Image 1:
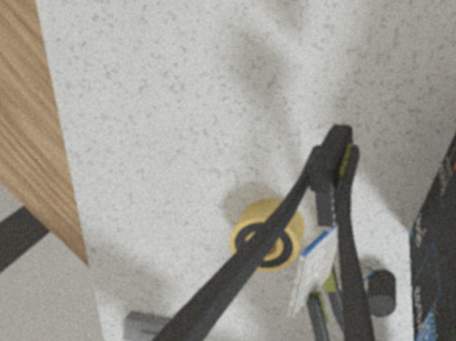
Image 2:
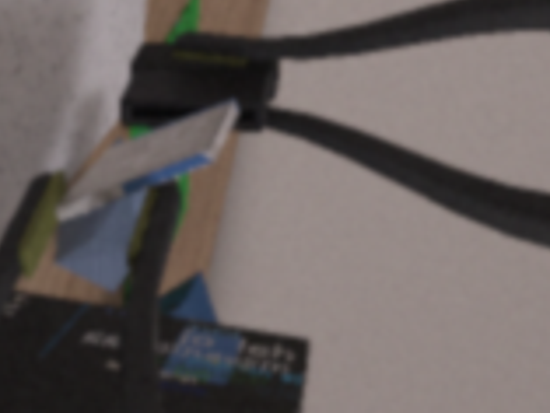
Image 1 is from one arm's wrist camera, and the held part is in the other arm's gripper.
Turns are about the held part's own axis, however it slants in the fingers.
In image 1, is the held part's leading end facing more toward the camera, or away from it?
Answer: Toward
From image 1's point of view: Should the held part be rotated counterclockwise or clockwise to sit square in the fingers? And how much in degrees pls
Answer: Counterclockwise, 23°
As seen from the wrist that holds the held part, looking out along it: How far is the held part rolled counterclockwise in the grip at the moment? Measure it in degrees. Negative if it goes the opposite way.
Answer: +23
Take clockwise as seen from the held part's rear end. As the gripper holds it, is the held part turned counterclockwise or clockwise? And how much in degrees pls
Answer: Counterclockwise, 23°
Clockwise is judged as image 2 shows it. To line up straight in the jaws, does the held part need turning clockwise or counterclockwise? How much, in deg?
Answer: Clockwise, 23°
